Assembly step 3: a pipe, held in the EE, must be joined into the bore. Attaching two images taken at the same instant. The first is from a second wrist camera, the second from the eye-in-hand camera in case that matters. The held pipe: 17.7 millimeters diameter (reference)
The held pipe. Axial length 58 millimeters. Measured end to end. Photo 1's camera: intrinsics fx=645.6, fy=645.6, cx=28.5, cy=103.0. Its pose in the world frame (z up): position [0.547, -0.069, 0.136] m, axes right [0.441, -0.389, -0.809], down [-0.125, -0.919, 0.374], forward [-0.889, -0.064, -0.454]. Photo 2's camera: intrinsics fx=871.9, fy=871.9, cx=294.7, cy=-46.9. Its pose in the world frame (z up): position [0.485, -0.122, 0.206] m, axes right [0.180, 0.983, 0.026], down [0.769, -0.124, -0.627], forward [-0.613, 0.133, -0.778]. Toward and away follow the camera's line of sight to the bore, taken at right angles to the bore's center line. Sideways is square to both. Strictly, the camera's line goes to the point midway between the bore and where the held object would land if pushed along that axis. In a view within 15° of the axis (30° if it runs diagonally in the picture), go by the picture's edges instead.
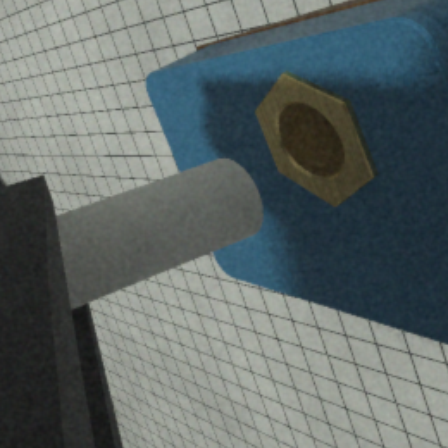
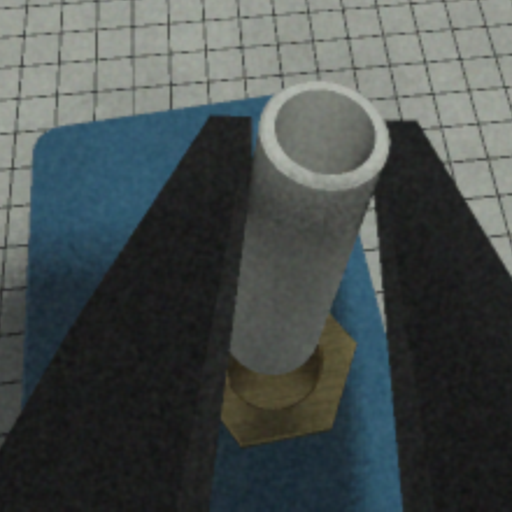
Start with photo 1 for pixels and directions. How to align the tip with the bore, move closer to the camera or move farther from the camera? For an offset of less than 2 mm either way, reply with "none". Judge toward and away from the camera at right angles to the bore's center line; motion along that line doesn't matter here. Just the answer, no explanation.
farther

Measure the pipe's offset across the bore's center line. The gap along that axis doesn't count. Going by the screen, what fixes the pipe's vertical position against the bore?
Bring it higher

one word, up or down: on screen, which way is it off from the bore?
down

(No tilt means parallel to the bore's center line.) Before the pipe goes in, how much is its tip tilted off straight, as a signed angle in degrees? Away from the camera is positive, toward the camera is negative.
+4.3°

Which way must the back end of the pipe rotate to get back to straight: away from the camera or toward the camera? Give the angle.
Away from the camera, 4.3°

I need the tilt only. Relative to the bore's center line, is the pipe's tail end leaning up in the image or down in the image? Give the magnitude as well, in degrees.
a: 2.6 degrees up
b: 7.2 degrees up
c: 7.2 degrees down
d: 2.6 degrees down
b
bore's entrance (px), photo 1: (307, 141)
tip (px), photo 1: (233, 197)
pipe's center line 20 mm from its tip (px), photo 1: (156, 226)
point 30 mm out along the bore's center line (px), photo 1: (210, 195)
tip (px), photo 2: (270, 323)
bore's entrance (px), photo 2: (273, 357)
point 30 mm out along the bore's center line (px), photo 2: (270, 287)
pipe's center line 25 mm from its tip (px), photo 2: (290, 253)
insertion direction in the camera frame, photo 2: [0.00, 0.74, 0.68]
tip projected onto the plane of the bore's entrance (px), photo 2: (273, 386)
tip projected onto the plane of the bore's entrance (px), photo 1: (326, 144)

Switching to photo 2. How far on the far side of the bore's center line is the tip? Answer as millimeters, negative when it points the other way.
-5.8

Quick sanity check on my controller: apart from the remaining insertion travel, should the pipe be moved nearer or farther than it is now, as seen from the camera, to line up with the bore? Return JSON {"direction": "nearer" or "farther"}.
{"direction": "farther"}
